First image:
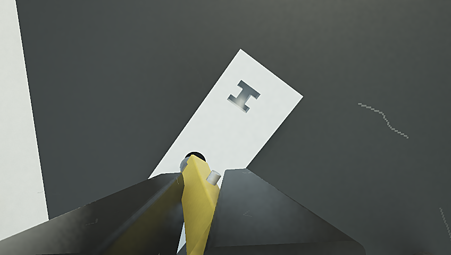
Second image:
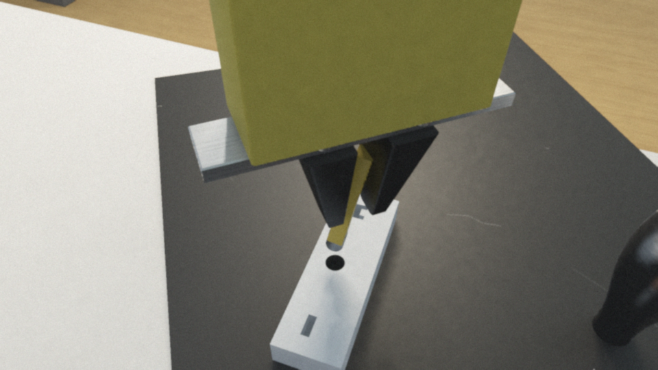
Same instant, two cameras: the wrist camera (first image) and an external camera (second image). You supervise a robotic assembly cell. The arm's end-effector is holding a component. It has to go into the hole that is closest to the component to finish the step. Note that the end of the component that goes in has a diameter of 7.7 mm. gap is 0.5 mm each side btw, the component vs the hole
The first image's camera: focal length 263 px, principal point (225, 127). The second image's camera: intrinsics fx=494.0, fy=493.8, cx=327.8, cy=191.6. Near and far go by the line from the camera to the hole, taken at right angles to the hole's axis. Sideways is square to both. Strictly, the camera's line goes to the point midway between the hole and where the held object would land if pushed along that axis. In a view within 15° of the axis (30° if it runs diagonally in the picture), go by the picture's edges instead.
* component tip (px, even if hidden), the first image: (190, 166)
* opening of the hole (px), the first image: (194, 162)
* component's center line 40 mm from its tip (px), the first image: (208, 220)
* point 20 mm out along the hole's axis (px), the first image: (185, 184)
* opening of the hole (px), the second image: (335, 262)
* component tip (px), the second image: (333, 245)
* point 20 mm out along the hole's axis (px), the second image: (335, 233)
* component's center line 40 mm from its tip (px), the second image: (359, 171)
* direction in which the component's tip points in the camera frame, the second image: [-0.24, 0.77, 0.59]
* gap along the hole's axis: 9 mm
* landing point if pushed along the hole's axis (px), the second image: (333, 259)
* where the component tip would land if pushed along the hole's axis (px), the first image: (194, 157)
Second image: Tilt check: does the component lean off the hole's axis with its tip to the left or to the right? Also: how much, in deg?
left, 13 degrees
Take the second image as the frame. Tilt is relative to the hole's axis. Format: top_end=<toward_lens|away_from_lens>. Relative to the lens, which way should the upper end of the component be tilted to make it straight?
top_end=toward_lens
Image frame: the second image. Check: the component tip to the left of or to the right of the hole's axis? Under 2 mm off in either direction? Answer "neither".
neither
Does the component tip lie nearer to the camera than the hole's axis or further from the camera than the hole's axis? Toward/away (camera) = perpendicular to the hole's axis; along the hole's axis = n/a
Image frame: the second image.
further
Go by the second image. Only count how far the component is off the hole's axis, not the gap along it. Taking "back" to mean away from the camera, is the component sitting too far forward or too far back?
too far back
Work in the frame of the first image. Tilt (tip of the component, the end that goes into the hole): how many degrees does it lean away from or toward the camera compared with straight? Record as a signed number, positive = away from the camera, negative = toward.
10°
